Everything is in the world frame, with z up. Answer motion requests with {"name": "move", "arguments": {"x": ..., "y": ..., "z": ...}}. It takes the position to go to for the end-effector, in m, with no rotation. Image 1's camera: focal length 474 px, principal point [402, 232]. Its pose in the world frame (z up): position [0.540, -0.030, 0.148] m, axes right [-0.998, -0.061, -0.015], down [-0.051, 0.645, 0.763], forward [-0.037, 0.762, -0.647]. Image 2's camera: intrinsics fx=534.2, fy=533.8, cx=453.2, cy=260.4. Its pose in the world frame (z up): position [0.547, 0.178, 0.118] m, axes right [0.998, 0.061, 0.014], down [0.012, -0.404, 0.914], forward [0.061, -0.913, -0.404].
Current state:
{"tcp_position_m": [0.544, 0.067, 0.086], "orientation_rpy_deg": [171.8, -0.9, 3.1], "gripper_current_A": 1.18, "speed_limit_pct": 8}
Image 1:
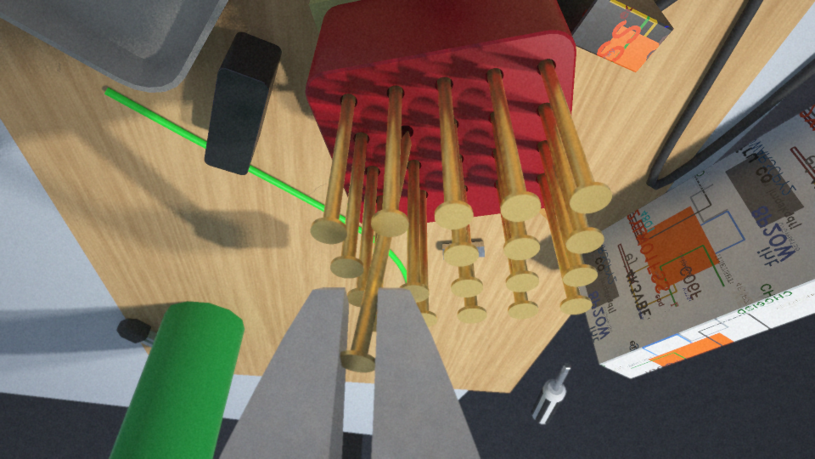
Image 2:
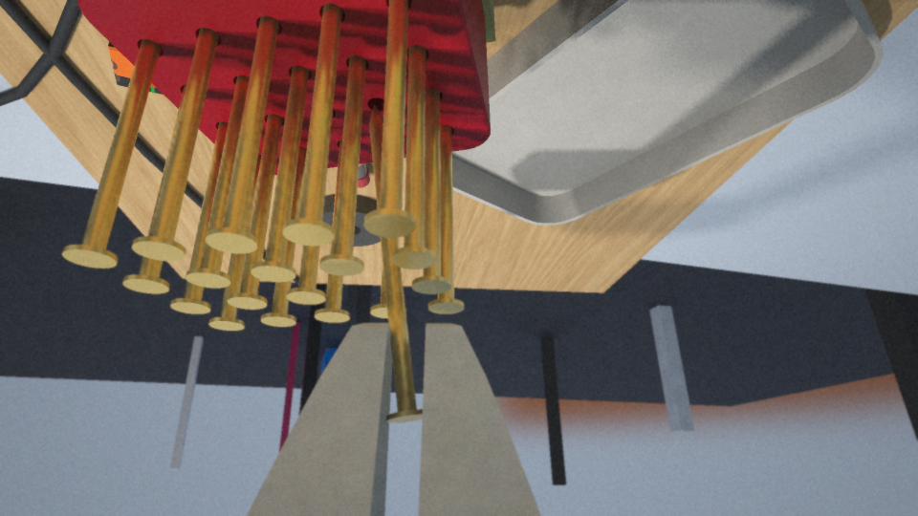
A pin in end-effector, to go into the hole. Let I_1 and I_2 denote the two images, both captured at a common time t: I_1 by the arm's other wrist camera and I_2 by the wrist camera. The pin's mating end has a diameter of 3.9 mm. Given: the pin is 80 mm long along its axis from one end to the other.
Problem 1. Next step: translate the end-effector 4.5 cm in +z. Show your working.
Now at [0.544, 0.067, 0.086]
Move by [0.000, 0.000, 0.045]
x: 0.544 + 0.000 = 0.544
y: 0.067 + 0.000 = 0.067
z: 0.086 + 0.045 = 0.131
Answer: {"name": "move", "arguments": {"x": 0.544, "y": 0.067, "z": 0.131}}

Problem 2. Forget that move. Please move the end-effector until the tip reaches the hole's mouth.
{"name": "move", "arguments": {"x": 0.545, "y": 0.067, "z": 0.086}}

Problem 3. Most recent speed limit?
8%
